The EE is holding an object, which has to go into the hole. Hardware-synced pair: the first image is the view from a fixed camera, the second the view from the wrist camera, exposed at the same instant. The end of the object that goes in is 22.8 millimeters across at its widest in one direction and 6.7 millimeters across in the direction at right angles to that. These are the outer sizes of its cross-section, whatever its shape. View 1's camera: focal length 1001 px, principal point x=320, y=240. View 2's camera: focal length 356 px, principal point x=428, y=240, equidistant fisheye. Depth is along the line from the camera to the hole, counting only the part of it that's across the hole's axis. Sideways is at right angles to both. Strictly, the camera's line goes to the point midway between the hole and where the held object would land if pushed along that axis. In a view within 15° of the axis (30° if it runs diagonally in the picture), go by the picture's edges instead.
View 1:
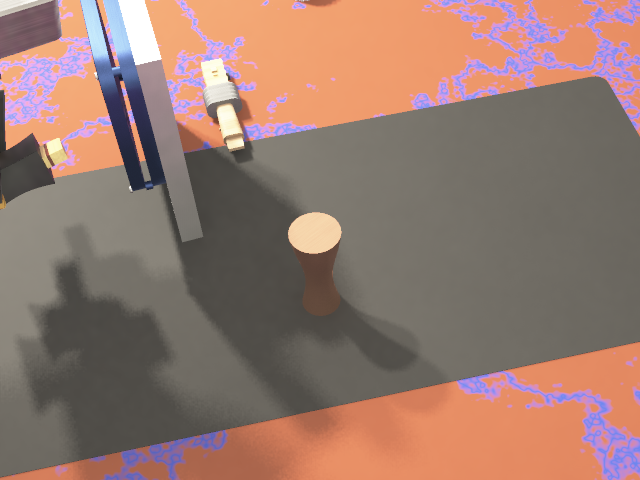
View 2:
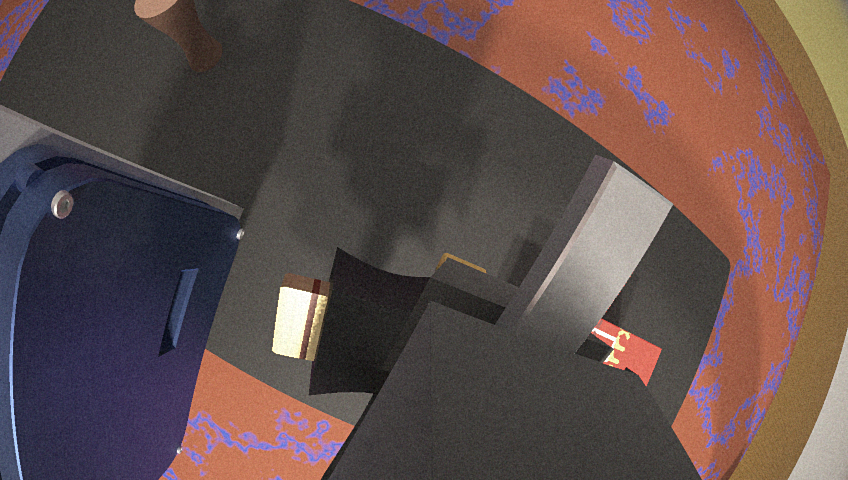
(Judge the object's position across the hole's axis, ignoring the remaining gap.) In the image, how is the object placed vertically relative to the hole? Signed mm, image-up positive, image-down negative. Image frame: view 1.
-7 mm
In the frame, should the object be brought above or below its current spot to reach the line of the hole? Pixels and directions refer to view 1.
Above
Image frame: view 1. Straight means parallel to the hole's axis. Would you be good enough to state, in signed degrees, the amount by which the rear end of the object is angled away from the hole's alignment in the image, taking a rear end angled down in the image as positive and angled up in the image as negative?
+12°
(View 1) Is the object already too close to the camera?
Yes
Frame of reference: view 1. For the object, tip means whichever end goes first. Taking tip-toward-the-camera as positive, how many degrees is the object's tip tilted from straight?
-2 degrees
